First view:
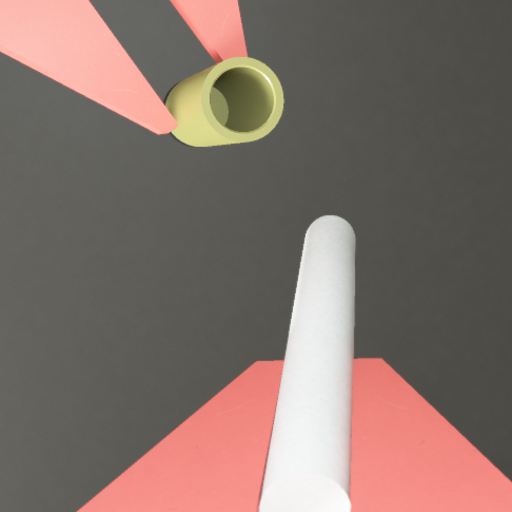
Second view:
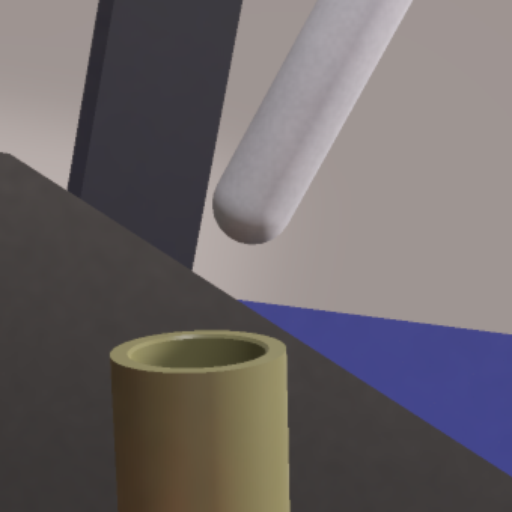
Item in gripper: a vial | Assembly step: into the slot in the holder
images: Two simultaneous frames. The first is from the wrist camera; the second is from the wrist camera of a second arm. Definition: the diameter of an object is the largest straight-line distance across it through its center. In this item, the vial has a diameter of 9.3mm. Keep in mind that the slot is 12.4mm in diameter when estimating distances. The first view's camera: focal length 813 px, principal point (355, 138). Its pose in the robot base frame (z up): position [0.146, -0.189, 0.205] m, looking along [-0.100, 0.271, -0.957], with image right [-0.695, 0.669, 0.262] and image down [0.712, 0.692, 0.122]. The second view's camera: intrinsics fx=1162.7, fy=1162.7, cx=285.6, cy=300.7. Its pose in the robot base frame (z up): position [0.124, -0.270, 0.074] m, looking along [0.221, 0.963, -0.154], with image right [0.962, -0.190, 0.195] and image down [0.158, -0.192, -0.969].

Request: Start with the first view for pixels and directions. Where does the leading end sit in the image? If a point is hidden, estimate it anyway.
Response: (331, 231)
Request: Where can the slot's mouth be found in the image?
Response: (243, 99)
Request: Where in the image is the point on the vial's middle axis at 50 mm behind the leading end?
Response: (317, 378)
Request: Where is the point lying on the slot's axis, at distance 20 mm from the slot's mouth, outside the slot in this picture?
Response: (277, 89)
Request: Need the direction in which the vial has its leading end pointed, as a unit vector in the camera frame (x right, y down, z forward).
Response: [0.01, -0.27, 0.96]
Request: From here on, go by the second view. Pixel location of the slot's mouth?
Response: (198, 350)
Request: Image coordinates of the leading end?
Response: (233, 238)
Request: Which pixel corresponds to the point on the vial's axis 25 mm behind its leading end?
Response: (339, 45)
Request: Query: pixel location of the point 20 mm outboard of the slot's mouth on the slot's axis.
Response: (190, 131)
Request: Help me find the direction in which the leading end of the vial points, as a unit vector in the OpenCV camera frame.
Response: [-0.49, 0.86, 0.15]
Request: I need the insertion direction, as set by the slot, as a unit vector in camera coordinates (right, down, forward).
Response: [0.02, 0.98, 0.20]
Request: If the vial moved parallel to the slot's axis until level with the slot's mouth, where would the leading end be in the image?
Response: (235, 289)
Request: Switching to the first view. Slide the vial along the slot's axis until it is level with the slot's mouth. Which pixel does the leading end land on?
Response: (319, 229)
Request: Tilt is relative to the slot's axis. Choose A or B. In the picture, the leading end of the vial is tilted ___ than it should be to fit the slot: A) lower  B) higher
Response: B
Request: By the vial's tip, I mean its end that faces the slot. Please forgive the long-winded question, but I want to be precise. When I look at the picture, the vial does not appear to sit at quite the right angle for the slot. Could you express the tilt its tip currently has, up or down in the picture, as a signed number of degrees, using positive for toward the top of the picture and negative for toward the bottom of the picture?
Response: +18°
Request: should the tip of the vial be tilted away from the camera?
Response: no
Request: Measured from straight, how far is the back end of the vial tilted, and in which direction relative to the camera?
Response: 25°, toward the camera
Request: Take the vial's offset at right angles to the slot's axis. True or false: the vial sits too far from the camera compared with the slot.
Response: True
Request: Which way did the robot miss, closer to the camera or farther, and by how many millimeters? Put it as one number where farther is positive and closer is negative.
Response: +15.1 mm
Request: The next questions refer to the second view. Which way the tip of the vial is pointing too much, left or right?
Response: It points too much to the left.
